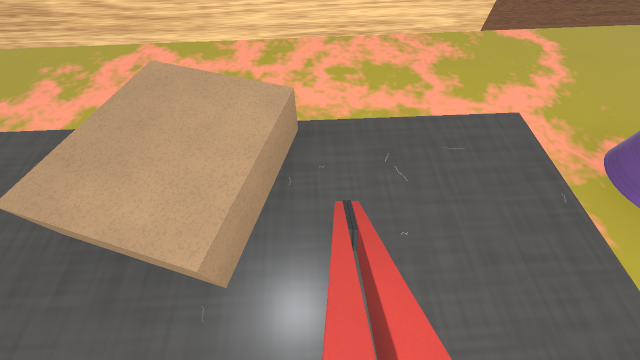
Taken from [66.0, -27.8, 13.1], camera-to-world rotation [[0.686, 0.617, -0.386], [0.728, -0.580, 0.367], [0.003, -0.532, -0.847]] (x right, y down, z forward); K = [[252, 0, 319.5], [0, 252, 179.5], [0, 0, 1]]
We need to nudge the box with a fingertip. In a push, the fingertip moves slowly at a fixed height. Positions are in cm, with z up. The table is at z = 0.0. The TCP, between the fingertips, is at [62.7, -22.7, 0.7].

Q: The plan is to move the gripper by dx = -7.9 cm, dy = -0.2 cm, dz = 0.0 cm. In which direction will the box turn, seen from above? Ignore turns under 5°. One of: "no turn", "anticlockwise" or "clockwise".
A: anticlockwise
